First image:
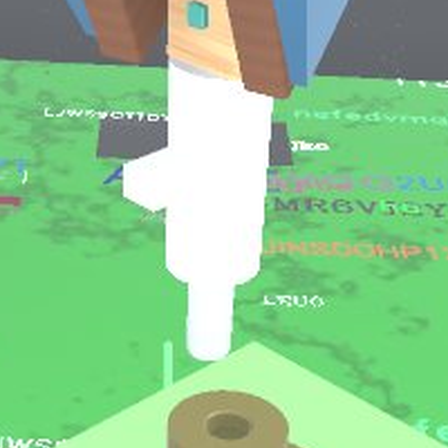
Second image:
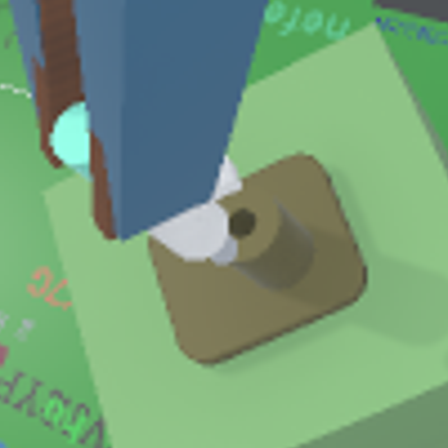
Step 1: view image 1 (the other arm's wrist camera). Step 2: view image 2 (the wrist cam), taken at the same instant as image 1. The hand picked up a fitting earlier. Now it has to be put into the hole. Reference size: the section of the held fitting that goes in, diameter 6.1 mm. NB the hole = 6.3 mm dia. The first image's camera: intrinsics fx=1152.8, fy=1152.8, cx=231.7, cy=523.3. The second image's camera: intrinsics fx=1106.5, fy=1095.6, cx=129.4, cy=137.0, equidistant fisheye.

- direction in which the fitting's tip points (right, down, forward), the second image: [0.43, 0.39, 0.81]
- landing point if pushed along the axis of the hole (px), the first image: (205, 392)
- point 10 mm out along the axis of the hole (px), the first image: (232, 364)
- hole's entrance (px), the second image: (241, 222)
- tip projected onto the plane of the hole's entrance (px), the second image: (237, 260)

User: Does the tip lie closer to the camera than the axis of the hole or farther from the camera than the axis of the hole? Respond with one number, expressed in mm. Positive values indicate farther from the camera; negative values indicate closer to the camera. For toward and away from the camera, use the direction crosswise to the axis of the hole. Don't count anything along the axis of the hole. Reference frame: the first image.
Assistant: 7.6
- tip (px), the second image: (224, 251)
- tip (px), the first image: (208, 350)

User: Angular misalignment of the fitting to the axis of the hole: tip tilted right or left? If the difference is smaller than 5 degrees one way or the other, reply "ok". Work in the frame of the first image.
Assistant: ok
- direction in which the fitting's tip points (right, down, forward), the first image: [-0.05, 0.74, 0.67]
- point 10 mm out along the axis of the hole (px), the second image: (223, 207)
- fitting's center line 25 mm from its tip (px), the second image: (175, 210)
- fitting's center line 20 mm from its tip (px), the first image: (214, 219)

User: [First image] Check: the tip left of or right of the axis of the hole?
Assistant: left

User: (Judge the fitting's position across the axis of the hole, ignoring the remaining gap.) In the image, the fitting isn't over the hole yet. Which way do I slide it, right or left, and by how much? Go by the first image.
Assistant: Right, 3.5 mm
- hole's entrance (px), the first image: (228, 424)
